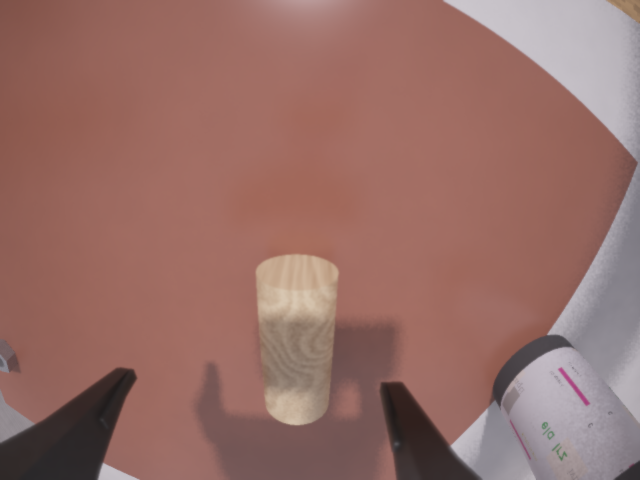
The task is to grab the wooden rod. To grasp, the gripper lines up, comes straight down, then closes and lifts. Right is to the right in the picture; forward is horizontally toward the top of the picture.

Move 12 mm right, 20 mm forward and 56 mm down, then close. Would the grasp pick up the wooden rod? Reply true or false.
false

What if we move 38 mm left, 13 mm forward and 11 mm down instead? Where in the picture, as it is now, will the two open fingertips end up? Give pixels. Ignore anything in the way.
[56, 310] and [248, 328]

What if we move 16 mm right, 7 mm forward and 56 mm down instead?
[222, 275] and [395, 276]

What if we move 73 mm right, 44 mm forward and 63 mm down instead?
[359, 184] and [517, 192]

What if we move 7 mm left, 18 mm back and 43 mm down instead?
[174, 337] and [343, 344]
